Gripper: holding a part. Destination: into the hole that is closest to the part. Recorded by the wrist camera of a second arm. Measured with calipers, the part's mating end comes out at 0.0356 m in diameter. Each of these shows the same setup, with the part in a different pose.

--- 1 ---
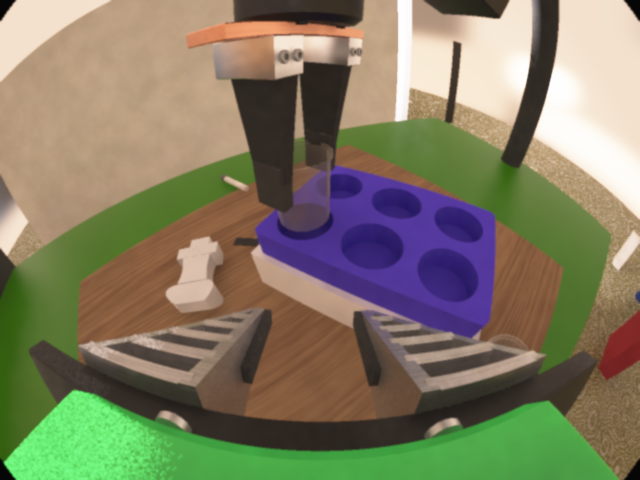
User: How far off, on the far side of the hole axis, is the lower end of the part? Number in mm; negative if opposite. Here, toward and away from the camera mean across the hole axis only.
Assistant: 0.0

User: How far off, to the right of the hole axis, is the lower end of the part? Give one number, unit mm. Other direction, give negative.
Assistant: 0.2

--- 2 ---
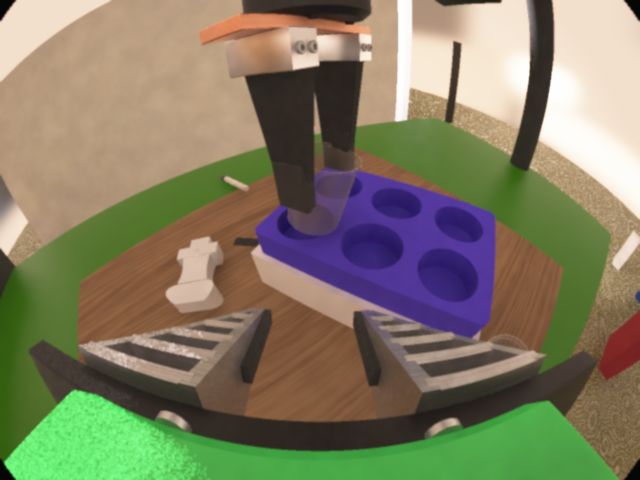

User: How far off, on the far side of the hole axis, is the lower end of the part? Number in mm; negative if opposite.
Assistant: -6.3

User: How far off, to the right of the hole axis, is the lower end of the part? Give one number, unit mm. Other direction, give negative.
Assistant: 6.1

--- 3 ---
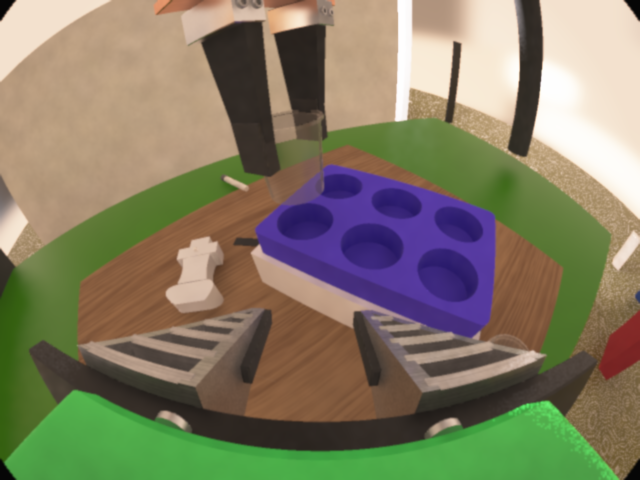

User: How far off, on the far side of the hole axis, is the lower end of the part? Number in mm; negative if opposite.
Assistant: -1.1

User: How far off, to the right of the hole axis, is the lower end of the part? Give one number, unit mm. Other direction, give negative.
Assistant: -2.5

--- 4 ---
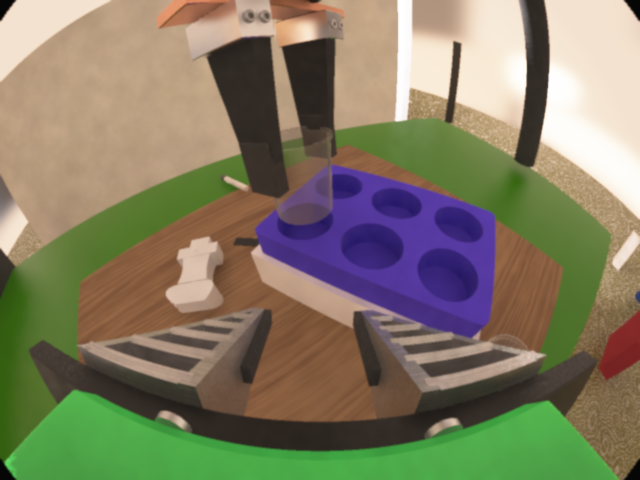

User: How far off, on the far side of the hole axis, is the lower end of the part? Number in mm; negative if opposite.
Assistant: -10.7

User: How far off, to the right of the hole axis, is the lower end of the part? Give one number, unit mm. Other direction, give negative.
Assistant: 1.3

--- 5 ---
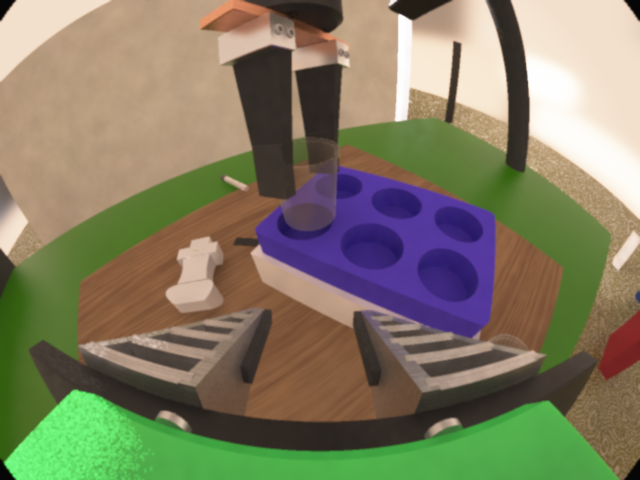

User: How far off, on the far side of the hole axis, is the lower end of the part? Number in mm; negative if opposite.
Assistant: -3.6

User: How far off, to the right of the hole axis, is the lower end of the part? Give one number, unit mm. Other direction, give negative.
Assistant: 4.1

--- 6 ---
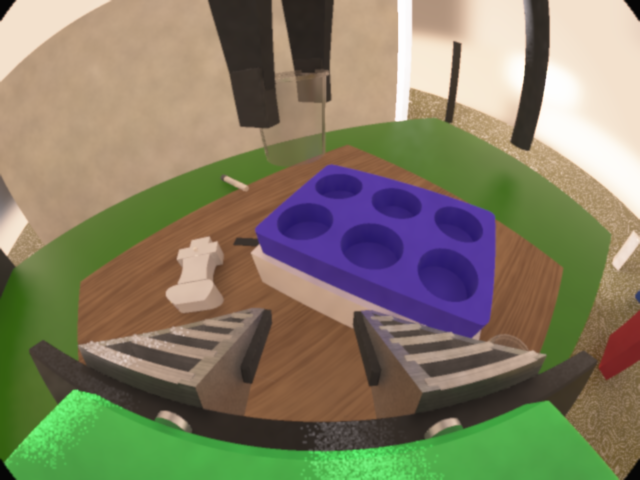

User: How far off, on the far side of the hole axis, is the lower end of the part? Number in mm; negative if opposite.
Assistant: 0.0

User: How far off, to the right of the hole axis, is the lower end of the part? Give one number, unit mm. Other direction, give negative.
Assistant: 0.0

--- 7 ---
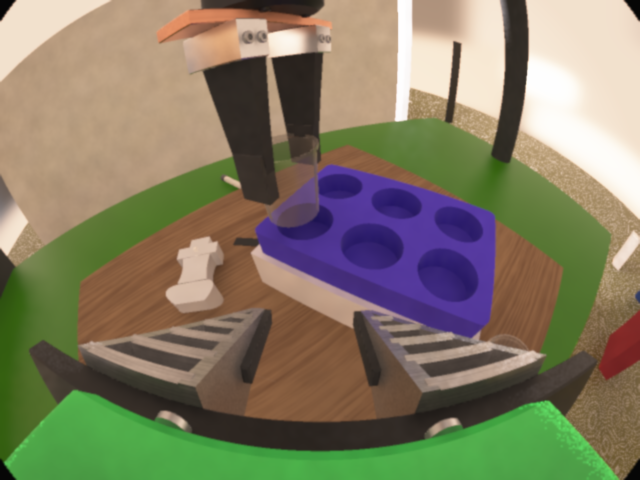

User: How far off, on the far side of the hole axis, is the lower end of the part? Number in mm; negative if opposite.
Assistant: -1.5

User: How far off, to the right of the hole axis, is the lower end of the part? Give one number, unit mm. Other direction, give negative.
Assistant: -6.8

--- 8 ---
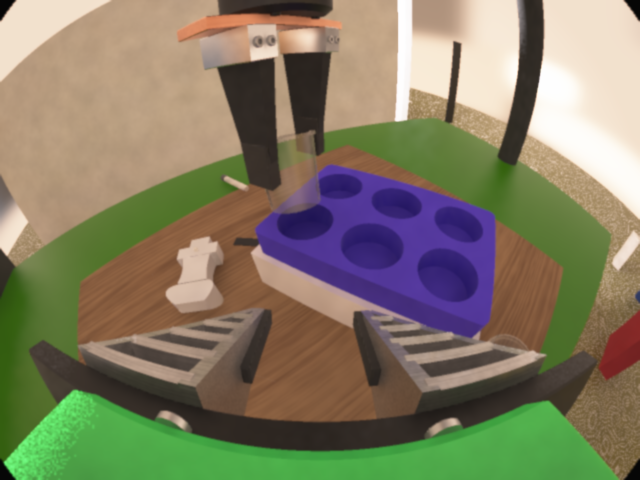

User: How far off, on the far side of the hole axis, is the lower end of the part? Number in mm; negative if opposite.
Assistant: 4.1

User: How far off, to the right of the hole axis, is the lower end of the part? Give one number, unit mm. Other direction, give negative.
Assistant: -4.7
